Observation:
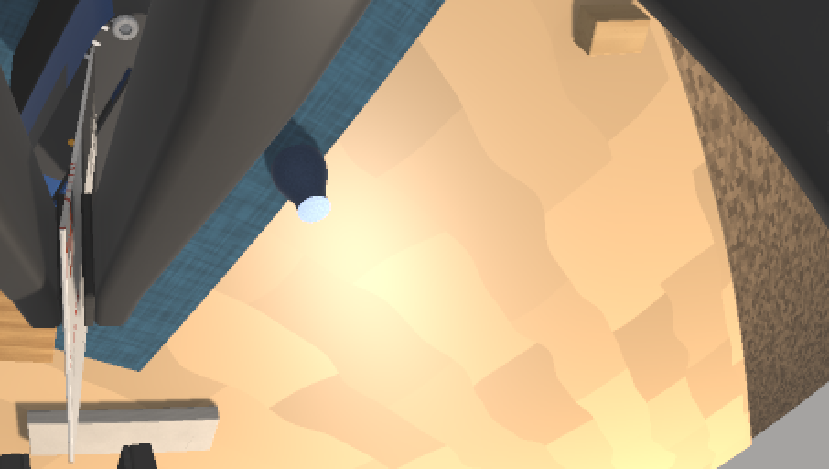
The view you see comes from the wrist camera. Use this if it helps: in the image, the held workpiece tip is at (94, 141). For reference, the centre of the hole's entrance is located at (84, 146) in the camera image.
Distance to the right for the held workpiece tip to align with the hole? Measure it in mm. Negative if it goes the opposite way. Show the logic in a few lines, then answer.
Tip at (94, 141), hole at (84, 146)
Gap along the axis ≈ 4.7 mm
Pushed straight in, it lands at (93, 131)
Its miss has a component of 9.5 px to the right
Scale that way ≈ 3.62 px/mm
Offset = 9.5 / 3.62 = 2.6 mm
Answer: -2.6

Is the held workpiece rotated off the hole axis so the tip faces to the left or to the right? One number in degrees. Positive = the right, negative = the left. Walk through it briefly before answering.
Tip at (94, 141)
50 mm back along its center line: (81, 245)
If it were straight, that would be at (102, 276)
The difference has a component of 19.2 px to the left
At about 4.69 px/mm, that's 19.2 / 4.69 = 4.1 mm
Its back end leans asin(4.1 / 50) = 5° that way, so its tip points to the right
Answer: 5

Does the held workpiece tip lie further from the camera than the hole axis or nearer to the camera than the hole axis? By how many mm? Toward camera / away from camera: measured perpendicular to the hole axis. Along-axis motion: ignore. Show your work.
Tip at (94, 141), hole at (84, 146)
Gap along the axis ≈ 4.7 mm
Pushed straight in, it lands at (93, 131)
Its miss has a component of 14.3 px nearer to the camera
Scale that way ≈ 2.95 px/mm
Offset = 14.3 / 2.95 = 4.8 mm
Answer: 4.8 mm nearer

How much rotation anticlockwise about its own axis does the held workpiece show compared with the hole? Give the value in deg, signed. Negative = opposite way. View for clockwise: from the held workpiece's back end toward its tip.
27

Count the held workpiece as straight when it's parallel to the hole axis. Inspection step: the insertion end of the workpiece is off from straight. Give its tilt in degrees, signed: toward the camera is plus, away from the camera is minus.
-10°

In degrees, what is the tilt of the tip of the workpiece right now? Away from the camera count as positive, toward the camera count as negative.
+10°
